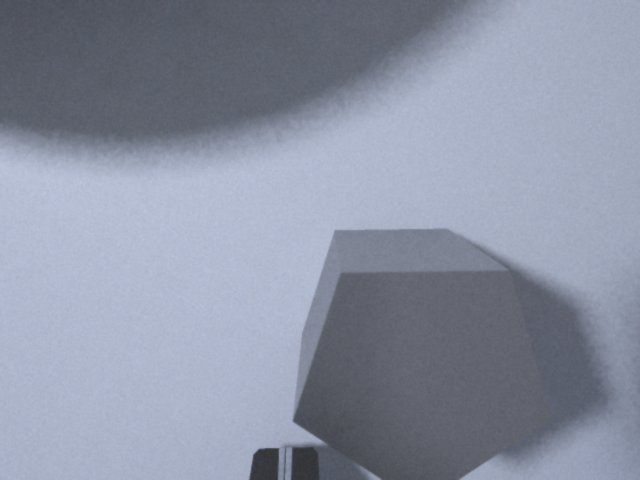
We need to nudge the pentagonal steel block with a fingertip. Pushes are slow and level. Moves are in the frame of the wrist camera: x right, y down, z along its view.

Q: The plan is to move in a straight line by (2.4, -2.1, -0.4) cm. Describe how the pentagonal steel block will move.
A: It slides, and turns counterclockwise by about 25° (seen from above).
